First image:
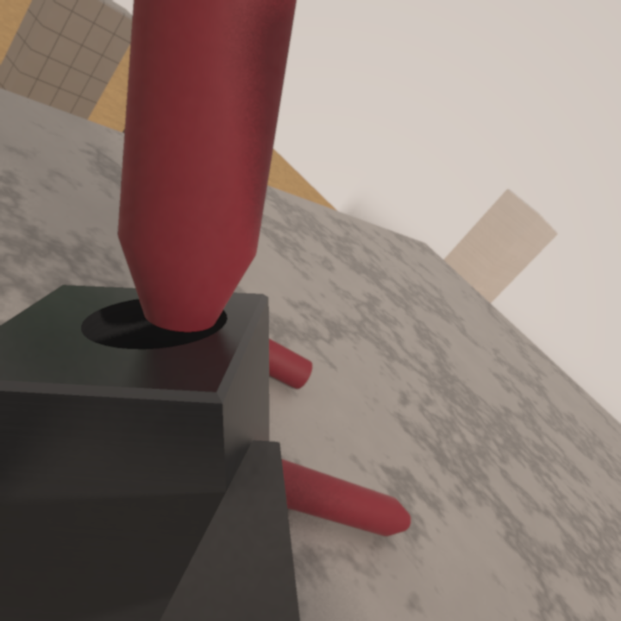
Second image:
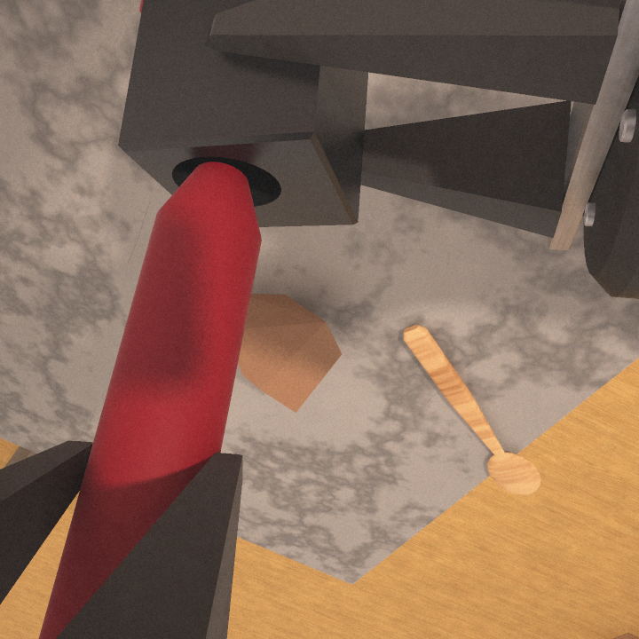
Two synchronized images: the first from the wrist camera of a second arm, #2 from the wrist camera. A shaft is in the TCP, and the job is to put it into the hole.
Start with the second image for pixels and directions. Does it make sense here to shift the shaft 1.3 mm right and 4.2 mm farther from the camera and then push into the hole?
No. Swing the shaft's tail end 5° right and 8° farther from the camera, pivoting on its tip. Then make that move, and slide it straight in.
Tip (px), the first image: (180,316)
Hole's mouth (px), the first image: (156,319)
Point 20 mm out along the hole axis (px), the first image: (146,196)
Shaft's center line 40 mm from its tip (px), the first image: (211,47)
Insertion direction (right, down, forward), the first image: [-0.02, 0.93, 0.36]
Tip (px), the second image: (221,179)
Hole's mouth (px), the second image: (227,184)
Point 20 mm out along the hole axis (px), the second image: (215,273)
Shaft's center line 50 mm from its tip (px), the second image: (165,418)
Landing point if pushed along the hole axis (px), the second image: (222,174)
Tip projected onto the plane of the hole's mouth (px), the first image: (181,322)
